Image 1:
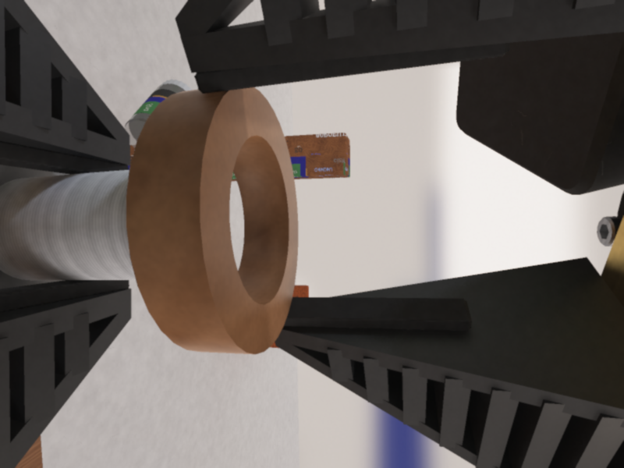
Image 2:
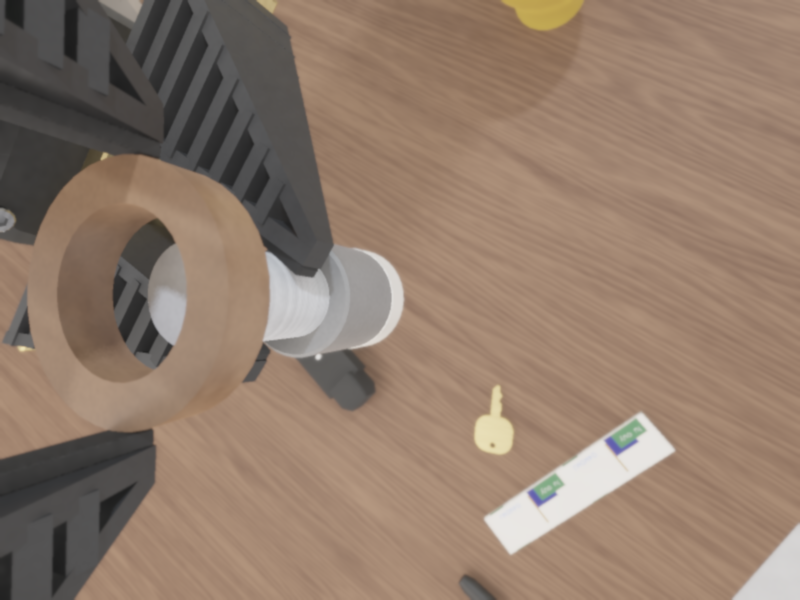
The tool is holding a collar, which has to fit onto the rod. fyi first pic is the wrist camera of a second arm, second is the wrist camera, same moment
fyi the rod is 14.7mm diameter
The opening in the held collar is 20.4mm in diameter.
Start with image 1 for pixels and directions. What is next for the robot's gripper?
It's lined up and straight, so push it straight on.
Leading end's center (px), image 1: (212, 222)
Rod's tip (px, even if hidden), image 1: (191, 222)
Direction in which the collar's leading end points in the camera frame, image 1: [-0.98, 0.03, 0.22]
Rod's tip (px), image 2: (188, 294)
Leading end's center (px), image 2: (169, 294)
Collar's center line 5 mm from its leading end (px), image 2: (134, 293)
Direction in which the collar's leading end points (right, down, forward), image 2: [0.35, 0.01, 0.94]
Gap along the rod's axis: 3 mm
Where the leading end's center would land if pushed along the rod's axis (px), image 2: (187, 294)
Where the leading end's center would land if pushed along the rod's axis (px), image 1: (191, 223)

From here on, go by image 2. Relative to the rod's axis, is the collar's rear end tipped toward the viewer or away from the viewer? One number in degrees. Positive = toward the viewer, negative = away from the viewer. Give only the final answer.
0

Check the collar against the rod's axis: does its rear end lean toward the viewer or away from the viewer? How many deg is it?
0°
